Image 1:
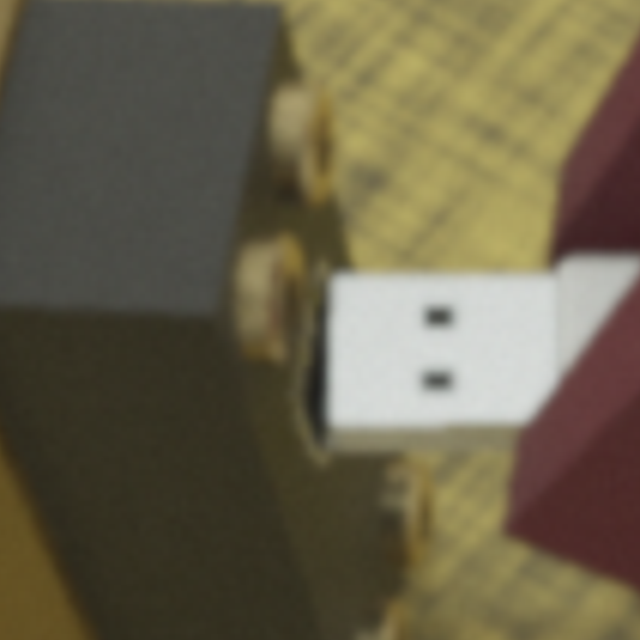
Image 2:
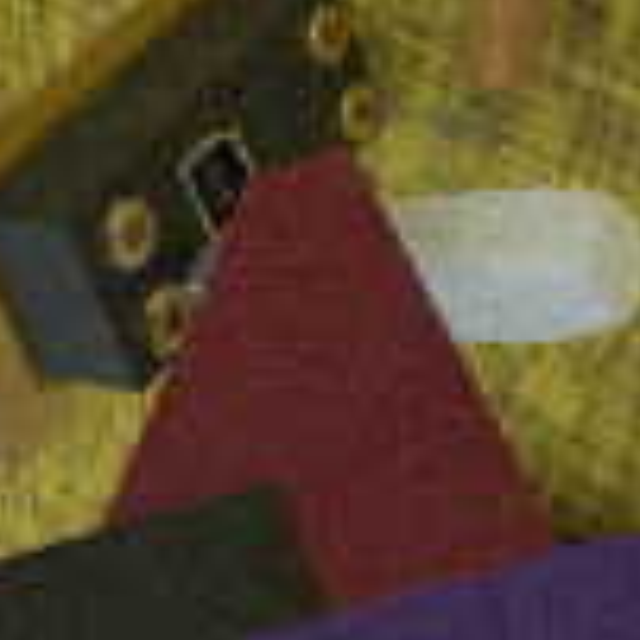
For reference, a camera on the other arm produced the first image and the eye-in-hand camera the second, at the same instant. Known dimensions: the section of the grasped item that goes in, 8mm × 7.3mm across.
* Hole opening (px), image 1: (321, 373)
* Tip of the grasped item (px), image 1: (335, 374)
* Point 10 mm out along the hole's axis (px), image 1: (497, 382)
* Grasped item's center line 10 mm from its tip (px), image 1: (525, 373)
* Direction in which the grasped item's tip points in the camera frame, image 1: [-1.00, 0.01, -0.04]
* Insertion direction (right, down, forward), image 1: [-0.99, -0.06, 0.09]
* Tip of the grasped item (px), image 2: (219, 282)
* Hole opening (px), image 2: (222, 180)
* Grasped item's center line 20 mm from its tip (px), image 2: (384, 273)
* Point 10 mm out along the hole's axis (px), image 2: (299, 186)
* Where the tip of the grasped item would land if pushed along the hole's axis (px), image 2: (194, 279)
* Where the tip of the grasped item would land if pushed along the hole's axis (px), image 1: (274, 371)

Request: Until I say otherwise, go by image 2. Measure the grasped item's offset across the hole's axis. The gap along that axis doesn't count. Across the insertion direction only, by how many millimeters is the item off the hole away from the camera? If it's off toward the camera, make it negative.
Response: -2.7 mm

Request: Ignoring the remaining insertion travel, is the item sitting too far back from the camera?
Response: No.

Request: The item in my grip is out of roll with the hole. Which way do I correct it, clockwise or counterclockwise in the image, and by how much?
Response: Clockwise, by 14°.

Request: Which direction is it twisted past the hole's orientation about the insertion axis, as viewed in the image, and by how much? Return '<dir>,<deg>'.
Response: counterclockwise,14

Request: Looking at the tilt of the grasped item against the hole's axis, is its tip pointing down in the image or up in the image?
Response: Down

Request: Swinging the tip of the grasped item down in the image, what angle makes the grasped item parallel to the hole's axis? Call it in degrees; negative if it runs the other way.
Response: -8

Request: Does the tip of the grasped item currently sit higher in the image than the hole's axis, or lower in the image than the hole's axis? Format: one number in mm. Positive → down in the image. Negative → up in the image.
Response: +10.0

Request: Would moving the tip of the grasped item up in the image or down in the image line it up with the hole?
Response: Up

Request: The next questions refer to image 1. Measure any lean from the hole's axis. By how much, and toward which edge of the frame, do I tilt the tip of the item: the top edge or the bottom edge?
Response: 3° toward the top edge

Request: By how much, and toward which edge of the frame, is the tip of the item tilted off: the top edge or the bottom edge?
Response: 3° toward the bottom edge
